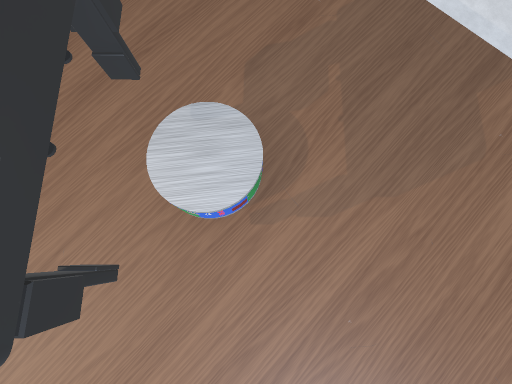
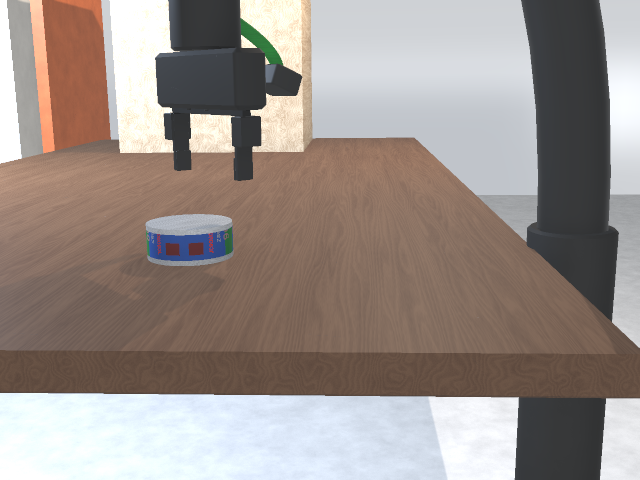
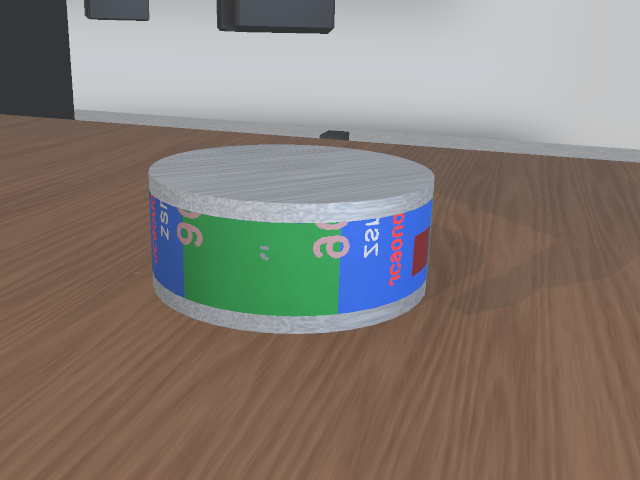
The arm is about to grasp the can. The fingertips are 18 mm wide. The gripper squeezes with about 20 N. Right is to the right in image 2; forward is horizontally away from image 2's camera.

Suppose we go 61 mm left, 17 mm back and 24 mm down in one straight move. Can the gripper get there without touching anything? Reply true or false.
true
